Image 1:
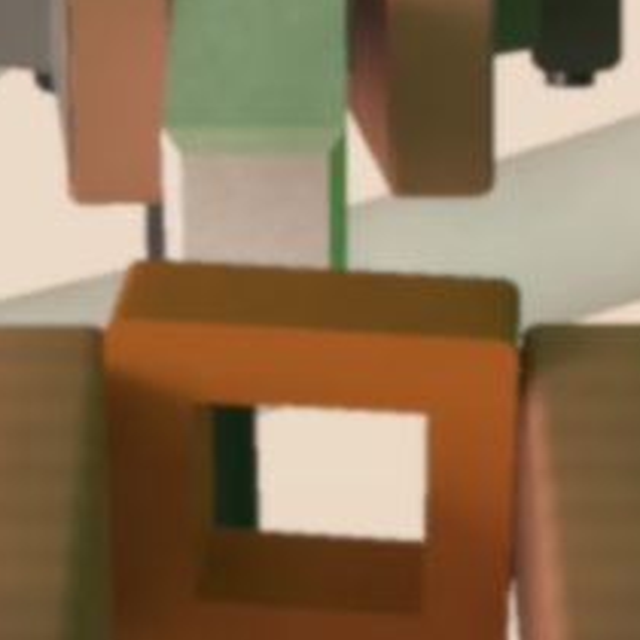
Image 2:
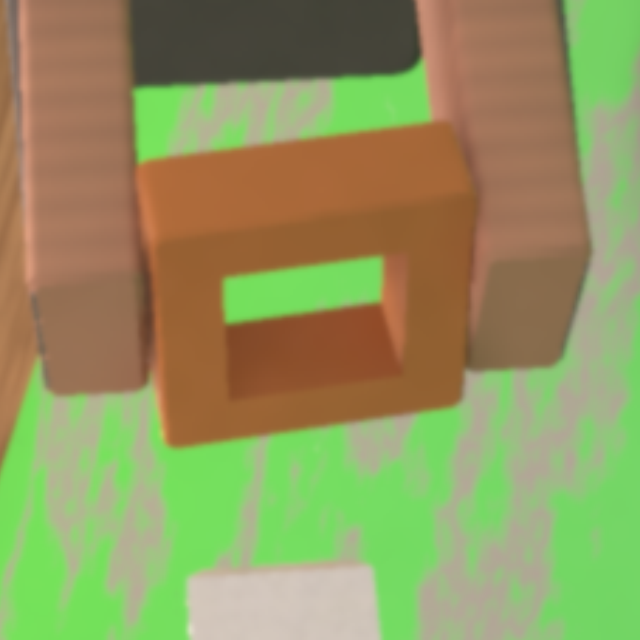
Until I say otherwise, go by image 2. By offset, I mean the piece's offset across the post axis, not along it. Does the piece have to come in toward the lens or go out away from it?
out
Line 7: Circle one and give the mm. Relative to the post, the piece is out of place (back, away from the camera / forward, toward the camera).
Forward, toward the camera, 1.5 mm
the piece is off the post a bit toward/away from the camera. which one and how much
toward, 1.5 mm
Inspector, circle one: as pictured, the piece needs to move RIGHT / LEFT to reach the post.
Left
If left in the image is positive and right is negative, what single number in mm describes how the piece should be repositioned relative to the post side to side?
+3.9 mm
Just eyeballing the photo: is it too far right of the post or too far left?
It's too far right.
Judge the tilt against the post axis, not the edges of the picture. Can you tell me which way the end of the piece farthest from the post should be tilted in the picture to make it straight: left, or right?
Right
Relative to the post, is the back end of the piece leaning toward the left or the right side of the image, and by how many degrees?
Toward the left side, 7 degrees
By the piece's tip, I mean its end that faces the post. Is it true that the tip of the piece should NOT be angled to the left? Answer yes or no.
no
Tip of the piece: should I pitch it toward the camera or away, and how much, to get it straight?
Away, 8°
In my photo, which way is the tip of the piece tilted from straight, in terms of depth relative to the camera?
Toward the camera
